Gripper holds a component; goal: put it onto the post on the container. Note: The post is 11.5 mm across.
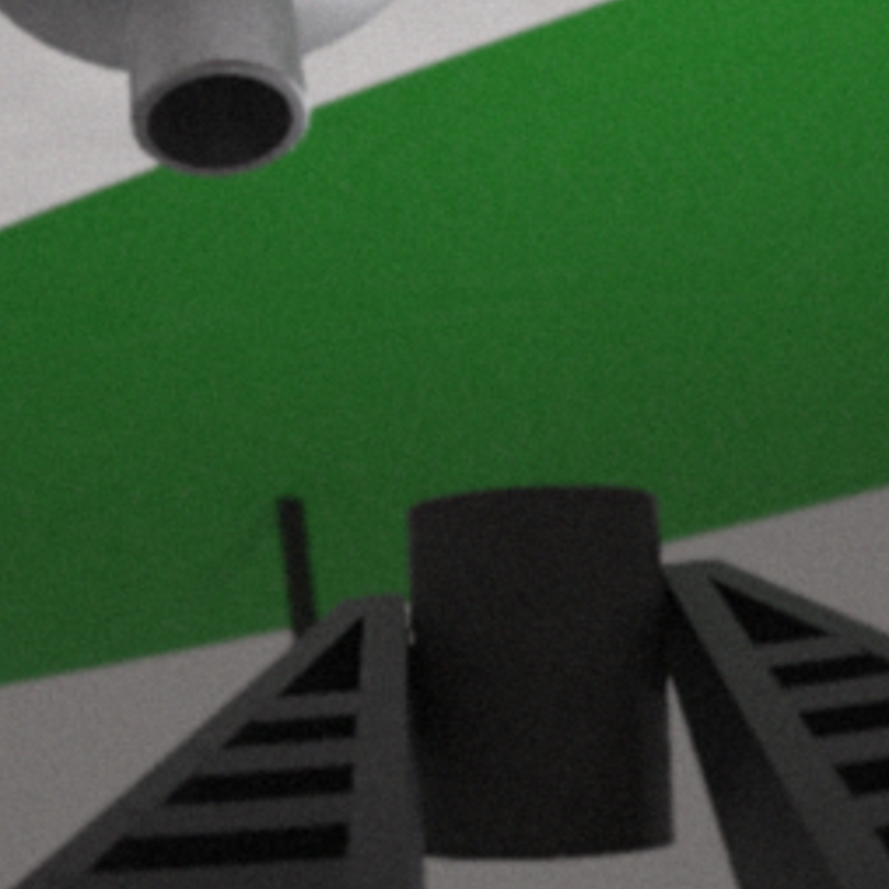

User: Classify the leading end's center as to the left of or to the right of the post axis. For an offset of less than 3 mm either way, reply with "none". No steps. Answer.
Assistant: Right

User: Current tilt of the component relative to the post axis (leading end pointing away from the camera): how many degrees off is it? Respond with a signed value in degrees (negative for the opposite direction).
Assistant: -17

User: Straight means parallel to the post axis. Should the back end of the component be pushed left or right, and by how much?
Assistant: Right, 7°

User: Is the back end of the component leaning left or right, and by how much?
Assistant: Left, 7°

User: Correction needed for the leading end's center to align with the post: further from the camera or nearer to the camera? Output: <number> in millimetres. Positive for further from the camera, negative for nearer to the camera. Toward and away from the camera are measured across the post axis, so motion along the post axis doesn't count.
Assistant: -27
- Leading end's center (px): (532, 503)
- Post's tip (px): (220, 123)
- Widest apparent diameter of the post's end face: 179 px
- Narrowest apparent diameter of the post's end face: 115 px
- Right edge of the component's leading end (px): (656, 497)
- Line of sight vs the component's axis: 82 deg
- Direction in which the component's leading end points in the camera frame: [-0.03, -0.97, 0.26]
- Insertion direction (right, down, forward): [-0.13, -0.84, 0.53]
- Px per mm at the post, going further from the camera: 10.1
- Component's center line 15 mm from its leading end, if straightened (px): (570, 697)
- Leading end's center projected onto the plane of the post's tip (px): (492, 305)
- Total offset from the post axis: 32 mm
